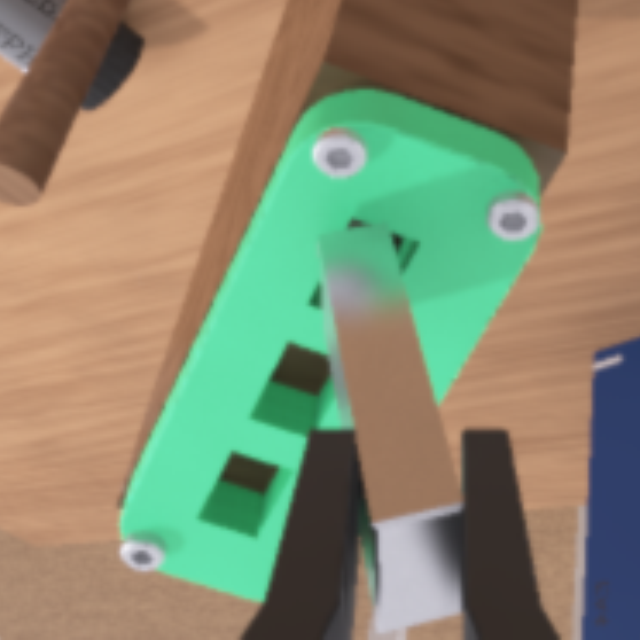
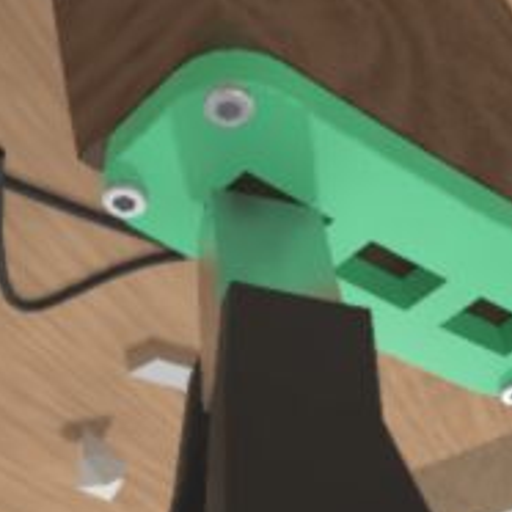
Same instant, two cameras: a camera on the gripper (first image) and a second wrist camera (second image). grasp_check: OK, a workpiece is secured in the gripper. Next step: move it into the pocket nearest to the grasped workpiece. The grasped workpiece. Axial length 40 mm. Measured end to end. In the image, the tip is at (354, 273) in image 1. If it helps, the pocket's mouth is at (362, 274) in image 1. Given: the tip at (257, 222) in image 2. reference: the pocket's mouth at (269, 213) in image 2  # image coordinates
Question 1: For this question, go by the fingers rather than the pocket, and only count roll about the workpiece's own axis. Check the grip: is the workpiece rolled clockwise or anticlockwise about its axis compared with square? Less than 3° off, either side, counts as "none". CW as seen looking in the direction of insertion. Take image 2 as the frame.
none

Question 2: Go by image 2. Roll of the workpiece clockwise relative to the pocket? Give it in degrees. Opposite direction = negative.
-24

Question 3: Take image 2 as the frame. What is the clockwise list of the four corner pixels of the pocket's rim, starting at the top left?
(202, 206), (245, 169), (335, 220), (291, 254)

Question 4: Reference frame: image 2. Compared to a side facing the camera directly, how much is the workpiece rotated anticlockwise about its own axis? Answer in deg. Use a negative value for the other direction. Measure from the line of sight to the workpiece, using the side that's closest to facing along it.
-22

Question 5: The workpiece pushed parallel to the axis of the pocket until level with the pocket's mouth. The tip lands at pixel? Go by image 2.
(257, 216)

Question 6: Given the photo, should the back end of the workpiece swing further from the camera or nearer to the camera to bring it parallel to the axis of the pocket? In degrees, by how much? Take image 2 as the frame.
further, 15°

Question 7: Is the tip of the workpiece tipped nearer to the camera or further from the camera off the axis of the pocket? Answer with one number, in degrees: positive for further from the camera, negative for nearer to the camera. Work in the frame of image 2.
15

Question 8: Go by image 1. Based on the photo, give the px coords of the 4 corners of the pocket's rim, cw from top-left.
(351, 217), (420, 242), (373, 328), (306, 304)

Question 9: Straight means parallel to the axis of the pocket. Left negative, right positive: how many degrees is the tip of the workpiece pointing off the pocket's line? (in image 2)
-4°

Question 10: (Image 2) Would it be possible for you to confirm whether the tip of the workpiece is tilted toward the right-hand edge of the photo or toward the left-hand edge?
It is tilted toward the left-hand edge.

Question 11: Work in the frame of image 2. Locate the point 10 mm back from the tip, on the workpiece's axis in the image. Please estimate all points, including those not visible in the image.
(262, 259)

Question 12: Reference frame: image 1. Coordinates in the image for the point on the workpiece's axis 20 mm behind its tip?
(382, 401)

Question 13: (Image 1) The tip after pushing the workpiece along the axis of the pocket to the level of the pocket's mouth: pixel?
(355, 265)

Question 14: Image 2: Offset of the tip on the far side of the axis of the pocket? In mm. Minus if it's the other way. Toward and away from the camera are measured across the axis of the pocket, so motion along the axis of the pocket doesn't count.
0.5

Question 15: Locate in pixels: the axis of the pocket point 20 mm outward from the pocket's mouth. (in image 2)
(271, 318)

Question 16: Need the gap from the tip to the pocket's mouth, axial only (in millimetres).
1.3 mm

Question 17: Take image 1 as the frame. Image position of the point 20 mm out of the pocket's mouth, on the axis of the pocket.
(346, 405)
